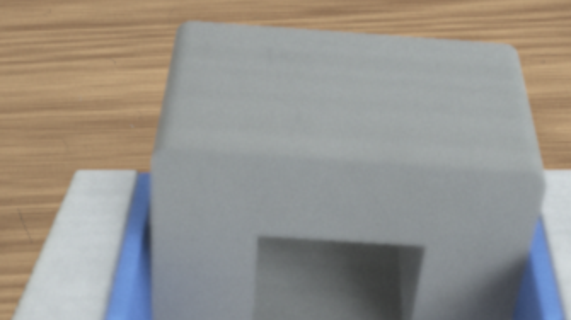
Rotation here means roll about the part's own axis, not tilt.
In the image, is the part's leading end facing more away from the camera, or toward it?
Away
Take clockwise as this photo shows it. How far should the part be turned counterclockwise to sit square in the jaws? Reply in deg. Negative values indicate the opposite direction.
5.0
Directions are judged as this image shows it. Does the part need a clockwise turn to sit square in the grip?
No
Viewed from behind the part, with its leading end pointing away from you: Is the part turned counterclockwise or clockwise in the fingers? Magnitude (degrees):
5.0° clockwise
